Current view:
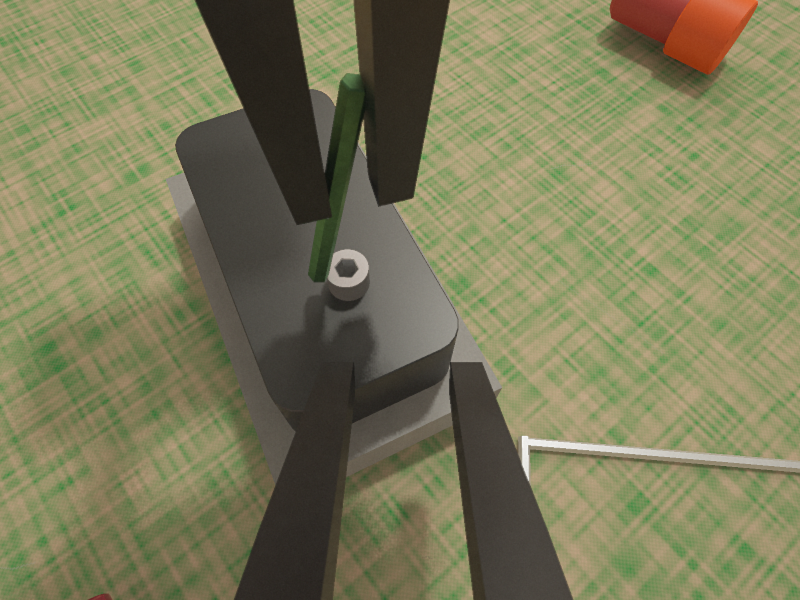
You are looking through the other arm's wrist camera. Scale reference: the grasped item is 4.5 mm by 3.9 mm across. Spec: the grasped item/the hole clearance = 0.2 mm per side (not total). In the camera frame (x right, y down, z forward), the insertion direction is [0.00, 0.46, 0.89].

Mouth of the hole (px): (346, 268)
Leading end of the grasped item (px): (318, 275)
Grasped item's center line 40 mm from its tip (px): (347, 125)
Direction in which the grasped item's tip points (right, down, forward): [-0.23, 0.53, 0.81]
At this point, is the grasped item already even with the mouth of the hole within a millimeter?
Yes
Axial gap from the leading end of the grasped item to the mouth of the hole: 0.6 mm
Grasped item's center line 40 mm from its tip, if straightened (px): (282, 138)
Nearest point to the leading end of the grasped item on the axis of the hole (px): (346, 266)
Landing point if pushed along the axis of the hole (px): (318, 276)
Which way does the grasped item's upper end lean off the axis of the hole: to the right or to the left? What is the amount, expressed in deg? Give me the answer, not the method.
Right, 14.4°
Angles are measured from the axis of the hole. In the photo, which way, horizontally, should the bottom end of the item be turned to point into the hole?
Right
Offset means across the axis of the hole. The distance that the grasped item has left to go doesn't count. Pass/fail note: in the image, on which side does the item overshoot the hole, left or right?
Left
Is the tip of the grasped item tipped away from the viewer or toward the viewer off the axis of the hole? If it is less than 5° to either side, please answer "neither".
neither
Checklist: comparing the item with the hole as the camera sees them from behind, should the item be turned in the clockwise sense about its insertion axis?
Yes
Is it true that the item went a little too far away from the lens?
No
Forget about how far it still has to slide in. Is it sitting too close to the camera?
Yes
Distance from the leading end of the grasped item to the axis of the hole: 6.3 mm
